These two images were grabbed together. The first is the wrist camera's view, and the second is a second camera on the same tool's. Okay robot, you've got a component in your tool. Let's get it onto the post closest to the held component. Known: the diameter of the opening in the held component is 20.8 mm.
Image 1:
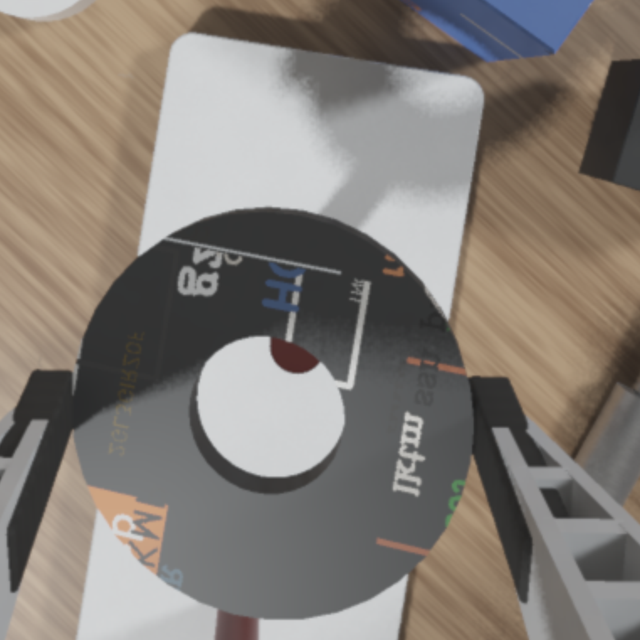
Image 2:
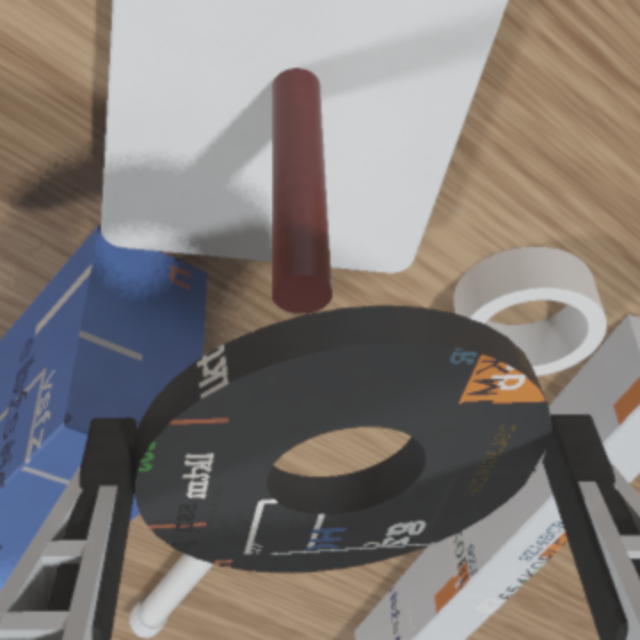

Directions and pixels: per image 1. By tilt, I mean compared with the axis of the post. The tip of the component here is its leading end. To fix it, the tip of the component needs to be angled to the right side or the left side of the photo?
It needs to be angled to the left side.

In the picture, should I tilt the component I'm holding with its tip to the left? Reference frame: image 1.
Yes

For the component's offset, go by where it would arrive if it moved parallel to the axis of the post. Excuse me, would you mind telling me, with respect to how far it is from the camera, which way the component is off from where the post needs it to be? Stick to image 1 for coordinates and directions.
Too far from the camera

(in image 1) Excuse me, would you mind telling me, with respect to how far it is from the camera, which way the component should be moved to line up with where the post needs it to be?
Nearer the camera

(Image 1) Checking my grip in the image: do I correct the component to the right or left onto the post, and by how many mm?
Right, 4.4 mm
